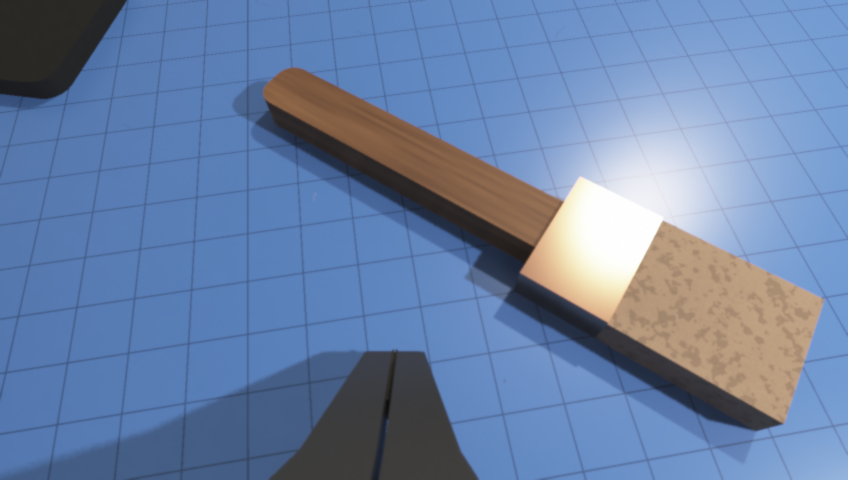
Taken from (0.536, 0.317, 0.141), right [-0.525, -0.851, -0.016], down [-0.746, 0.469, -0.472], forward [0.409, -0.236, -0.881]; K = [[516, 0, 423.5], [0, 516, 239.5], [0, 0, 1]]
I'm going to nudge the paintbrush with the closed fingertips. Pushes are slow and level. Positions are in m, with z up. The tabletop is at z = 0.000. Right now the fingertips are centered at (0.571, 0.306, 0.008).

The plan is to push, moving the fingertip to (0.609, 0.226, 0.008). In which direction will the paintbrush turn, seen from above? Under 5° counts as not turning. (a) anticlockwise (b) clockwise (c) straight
b
